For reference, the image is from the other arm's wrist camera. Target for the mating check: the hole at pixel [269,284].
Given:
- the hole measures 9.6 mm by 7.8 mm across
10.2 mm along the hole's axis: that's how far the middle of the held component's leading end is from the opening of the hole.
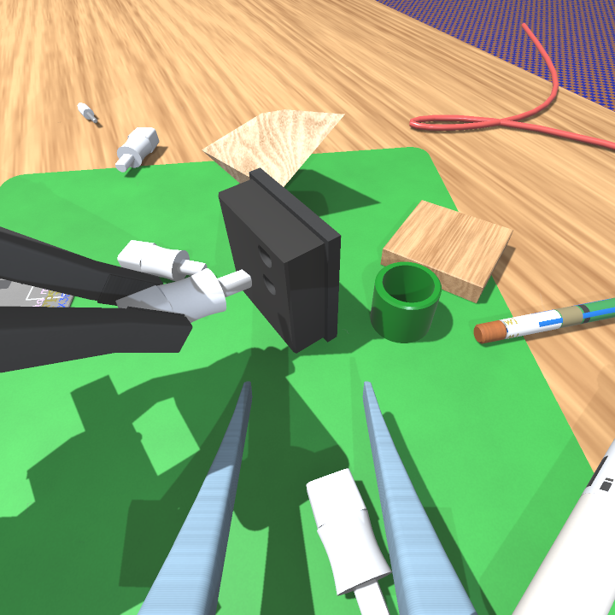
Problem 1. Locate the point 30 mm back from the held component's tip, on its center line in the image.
[176, 304]
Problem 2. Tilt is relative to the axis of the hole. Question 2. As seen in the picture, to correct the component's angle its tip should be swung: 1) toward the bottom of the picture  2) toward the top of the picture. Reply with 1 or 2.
2
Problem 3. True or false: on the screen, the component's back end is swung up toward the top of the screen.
True
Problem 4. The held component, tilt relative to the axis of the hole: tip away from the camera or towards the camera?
away
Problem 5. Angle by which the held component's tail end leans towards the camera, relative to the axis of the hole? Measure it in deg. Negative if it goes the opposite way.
5
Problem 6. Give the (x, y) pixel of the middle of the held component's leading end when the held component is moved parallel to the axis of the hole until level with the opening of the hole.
[268, 267]
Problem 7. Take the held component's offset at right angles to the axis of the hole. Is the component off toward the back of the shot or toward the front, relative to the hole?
Toward the front
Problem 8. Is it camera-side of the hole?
Yes.
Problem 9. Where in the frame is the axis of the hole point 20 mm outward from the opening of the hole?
[228, 305]
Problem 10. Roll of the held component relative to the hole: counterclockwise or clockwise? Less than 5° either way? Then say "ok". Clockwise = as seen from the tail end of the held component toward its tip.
counterclockwise
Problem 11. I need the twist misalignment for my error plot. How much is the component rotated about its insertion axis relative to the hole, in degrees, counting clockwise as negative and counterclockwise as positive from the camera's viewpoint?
13°
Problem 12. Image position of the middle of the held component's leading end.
[247, 277]
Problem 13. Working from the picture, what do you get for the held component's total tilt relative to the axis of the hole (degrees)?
7°
